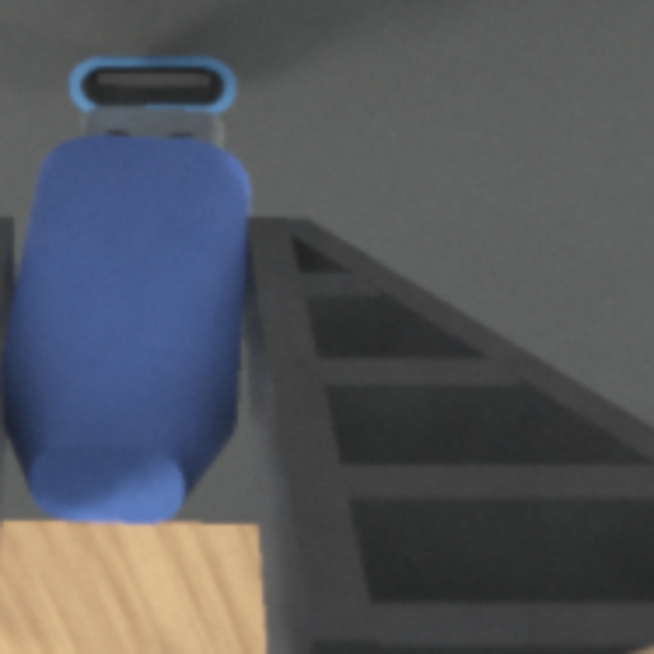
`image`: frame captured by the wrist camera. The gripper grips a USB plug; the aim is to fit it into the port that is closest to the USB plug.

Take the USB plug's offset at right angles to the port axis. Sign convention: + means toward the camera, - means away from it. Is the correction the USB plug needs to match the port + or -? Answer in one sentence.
The correction is +.
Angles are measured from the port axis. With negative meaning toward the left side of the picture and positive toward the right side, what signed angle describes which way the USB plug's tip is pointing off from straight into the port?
+2°
